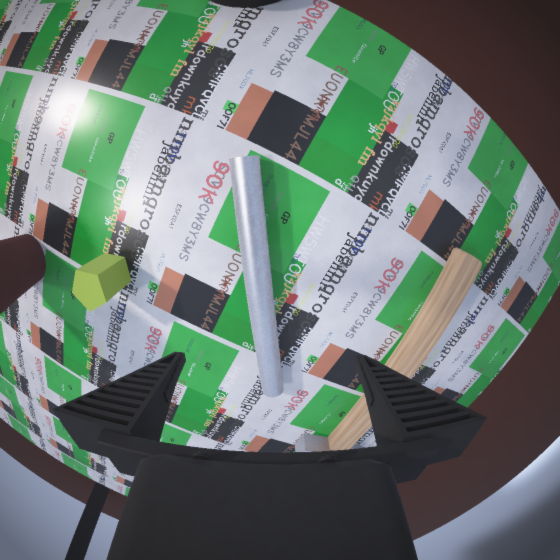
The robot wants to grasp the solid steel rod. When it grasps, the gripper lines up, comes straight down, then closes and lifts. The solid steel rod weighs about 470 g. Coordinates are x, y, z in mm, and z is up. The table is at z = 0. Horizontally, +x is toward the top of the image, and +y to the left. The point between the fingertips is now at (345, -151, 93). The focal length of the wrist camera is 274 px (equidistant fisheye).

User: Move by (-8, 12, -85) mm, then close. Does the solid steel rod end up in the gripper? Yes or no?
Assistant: Yes

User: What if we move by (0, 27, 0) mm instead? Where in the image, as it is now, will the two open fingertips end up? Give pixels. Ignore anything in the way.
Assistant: (136, 352) and (297, 361)

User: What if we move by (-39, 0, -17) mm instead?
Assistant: (205, 389) and (338, 391)

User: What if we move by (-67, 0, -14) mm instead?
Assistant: (211, 420) and (333, 422)

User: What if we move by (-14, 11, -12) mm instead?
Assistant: (176, 361) and (325, 366)

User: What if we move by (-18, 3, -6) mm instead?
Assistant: (189, 375) and (341, 378)

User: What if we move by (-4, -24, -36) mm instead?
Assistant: (243, 325) and (377, 325)

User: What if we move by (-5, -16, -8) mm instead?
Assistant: (221, 355) and (378, 355)

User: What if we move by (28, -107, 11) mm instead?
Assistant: (427, 314) and (537, 308)
